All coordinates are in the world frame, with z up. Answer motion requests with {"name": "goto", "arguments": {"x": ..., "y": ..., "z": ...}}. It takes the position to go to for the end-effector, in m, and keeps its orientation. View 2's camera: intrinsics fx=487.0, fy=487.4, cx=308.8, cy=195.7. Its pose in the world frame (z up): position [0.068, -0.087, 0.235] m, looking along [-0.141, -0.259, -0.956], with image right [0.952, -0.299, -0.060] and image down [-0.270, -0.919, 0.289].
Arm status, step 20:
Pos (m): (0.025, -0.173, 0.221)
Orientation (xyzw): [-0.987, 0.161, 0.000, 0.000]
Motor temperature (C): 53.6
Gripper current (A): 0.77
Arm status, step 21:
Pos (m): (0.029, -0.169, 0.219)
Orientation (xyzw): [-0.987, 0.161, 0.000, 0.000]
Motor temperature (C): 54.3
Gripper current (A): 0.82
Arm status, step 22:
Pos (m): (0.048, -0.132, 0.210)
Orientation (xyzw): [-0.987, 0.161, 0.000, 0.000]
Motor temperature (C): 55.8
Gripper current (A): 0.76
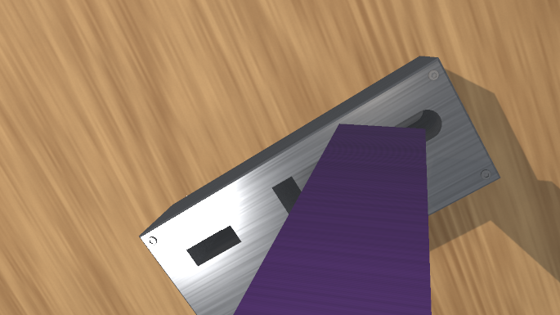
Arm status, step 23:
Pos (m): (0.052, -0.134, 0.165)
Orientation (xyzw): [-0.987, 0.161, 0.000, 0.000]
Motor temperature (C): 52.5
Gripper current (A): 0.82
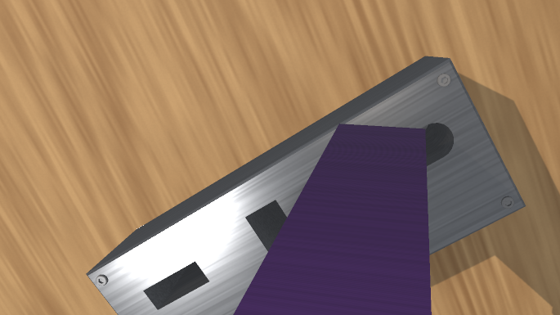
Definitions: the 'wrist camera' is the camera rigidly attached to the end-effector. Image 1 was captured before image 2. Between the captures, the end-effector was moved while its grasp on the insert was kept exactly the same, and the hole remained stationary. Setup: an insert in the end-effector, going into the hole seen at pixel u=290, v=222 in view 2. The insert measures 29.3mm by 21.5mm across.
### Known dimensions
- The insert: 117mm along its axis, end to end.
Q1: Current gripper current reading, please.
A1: 0.82 A
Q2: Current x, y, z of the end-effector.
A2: (0.052, -0.134, 0.165)
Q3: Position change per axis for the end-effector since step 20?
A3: (0.027, 0.039, -0.056)
